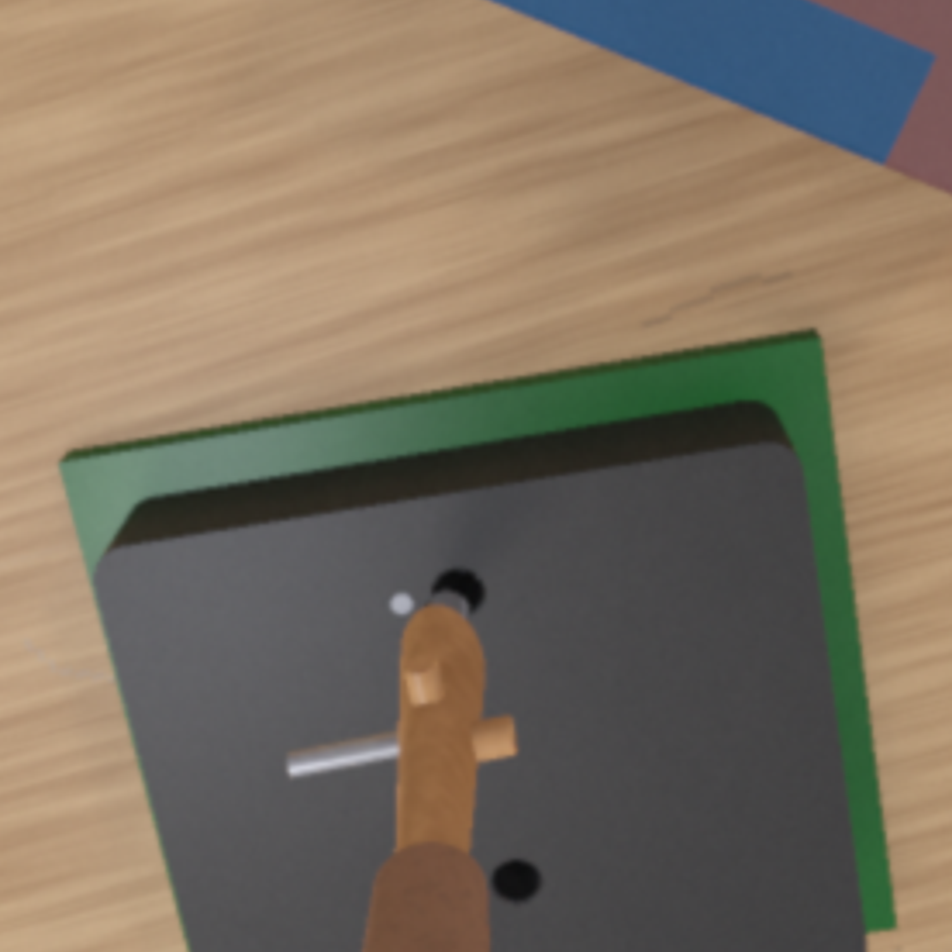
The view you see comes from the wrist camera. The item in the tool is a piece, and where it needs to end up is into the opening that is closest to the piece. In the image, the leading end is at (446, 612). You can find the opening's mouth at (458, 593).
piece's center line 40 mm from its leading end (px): (429, 908)
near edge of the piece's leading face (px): (448, 591)
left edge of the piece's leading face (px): (423, 610)
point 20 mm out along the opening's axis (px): (447, 714)
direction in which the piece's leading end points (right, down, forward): [-0.05, -0.19, 0.98]
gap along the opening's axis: 5 mm
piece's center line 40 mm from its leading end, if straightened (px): (411, 930)
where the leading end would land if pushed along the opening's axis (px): (448, 586)
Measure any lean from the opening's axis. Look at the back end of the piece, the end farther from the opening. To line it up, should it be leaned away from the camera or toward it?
Away
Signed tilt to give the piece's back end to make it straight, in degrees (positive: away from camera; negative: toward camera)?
+2°
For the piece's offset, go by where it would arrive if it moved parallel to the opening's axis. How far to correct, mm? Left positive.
-1 mm
